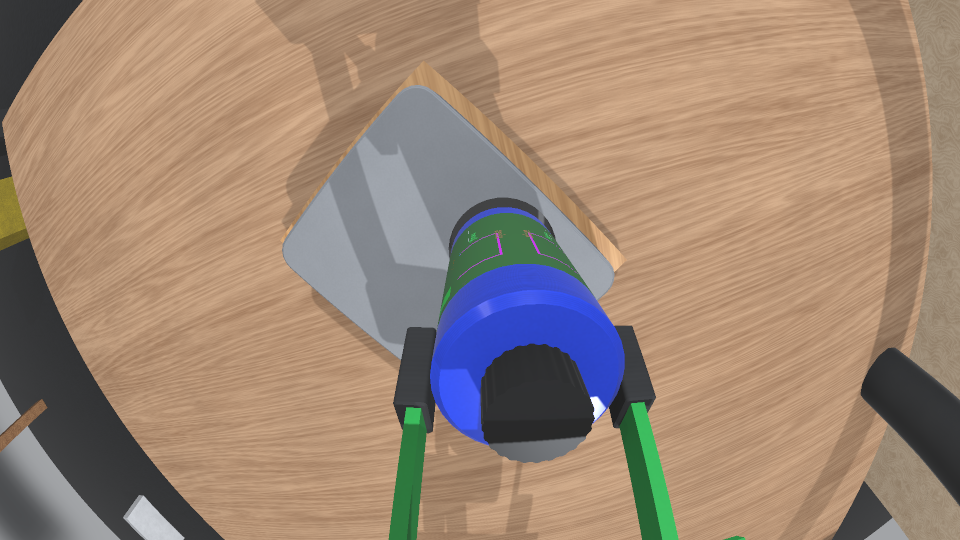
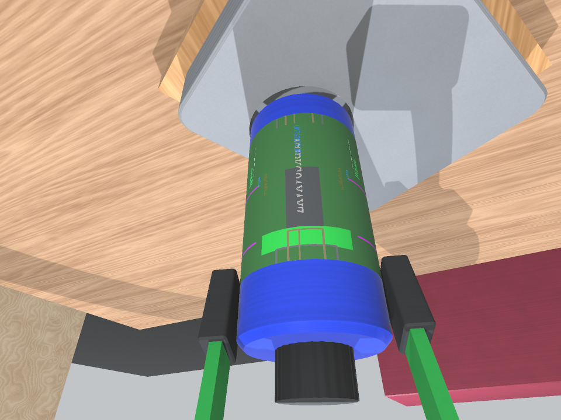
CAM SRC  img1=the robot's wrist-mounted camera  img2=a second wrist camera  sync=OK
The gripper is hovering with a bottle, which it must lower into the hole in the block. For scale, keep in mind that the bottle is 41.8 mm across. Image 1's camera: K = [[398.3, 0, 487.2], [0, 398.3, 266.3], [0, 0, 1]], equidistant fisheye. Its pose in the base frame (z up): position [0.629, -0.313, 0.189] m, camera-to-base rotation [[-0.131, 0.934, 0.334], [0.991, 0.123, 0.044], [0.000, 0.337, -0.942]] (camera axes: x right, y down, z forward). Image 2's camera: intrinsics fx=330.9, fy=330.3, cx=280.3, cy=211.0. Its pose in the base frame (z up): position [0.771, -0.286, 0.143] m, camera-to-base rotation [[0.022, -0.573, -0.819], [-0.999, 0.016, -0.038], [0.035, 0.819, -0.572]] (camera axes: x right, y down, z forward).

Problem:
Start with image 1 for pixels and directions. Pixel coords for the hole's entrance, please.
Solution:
(502, 251)

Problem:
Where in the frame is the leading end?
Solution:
(503, 257)

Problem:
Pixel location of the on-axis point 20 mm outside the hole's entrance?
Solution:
(504, 267)

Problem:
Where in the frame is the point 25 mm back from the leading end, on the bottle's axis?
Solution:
(508, 280)

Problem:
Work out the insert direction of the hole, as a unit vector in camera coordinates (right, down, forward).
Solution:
[0.00, -0.34, 0.94]

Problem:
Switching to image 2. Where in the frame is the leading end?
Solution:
(301, 133)

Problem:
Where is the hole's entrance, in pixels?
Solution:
(301, 131)

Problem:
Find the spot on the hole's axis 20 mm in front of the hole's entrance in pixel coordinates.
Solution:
(305, 166)

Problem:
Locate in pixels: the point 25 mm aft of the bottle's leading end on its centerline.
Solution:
(304, 180)

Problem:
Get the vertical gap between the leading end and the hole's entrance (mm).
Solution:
3.1

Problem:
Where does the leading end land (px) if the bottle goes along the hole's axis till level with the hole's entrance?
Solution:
(300, 128)

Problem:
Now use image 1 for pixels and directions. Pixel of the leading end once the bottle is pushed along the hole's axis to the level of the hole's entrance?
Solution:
(503, 255)

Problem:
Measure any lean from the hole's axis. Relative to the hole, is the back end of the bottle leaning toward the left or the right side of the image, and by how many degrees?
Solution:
Toward the right side, 2 degrees

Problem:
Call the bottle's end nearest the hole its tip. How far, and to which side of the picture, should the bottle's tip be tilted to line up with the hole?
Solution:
2° to the right

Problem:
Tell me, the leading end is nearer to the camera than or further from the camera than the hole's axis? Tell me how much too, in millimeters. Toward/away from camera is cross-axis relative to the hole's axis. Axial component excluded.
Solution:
1.7 mm further

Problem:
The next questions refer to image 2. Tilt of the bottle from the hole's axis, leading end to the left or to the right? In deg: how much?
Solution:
2 deg right
